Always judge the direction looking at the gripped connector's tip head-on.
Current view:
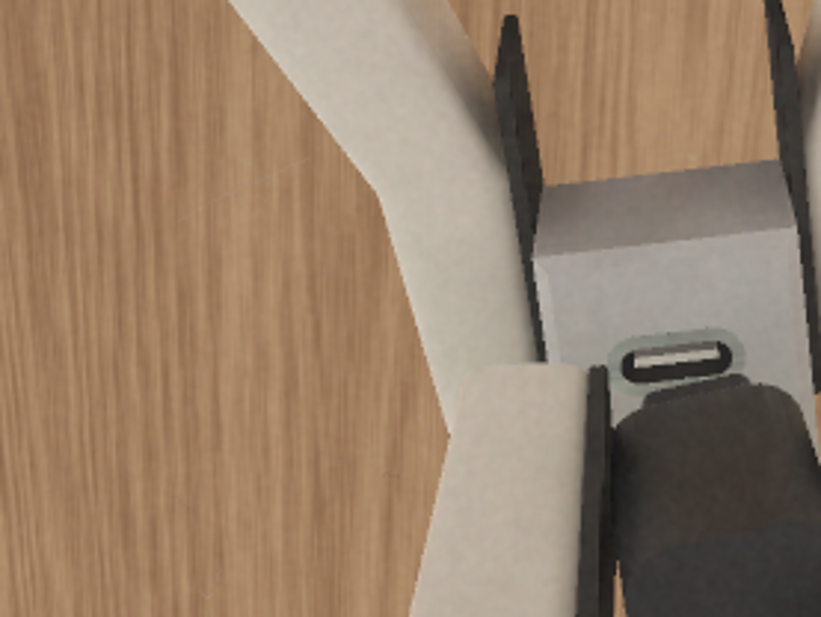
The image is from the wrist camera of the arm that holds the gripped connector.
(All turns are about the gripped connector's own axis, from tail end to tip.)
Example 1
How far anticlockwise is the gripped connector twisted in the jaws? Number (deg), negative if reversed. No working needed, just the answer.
-10

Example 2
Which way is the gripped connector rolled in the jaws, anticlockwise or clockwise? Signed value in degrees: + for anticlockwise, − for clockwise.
-10
